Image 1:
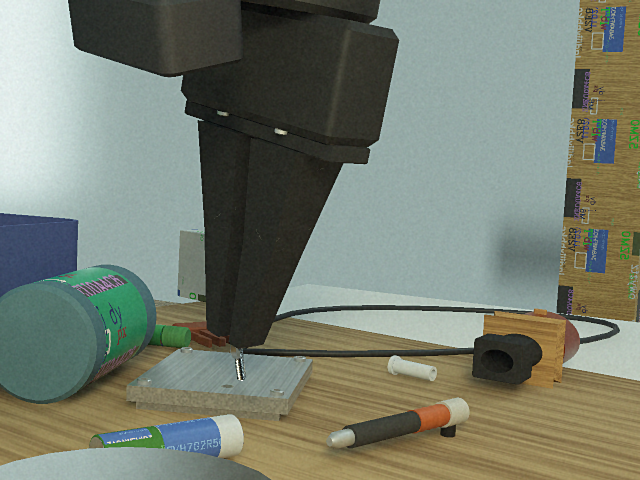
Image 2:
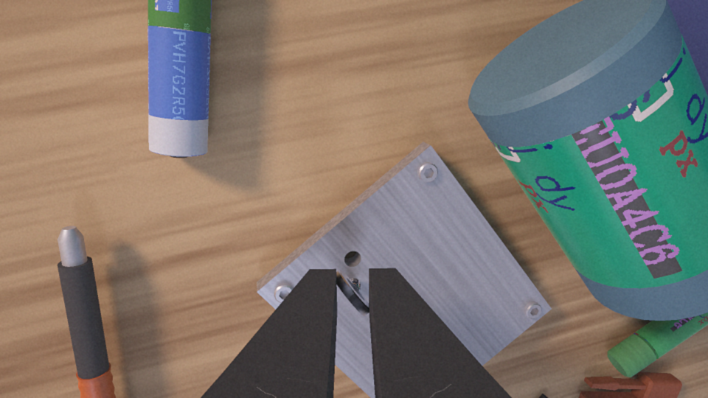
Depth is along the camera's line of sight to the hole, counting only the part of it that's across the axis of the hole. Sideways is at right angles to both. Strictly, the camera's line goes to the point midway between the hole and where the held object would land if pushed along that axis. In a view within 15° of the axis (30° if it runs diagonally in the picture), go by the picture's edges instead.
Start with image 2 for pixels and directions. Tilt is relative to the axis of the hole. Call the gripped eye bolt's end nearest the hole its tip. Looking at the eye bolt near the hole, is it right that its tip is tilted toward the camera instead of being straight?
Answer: No
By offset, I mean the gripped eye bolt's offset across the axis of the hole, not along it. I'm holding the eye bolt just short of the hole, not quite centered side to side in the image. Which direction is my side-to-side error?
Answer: Leftward.
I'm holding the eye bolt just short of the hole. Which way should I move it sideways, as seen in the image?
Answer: Right.
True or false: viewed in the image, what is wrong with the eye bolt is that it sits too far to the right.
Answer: False
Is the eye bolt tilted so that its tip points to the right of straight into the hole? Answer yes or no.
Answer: yes
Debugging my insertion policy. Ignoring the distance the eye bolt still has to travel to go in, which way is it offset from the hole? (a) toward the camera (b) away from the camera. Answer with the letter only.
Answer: b
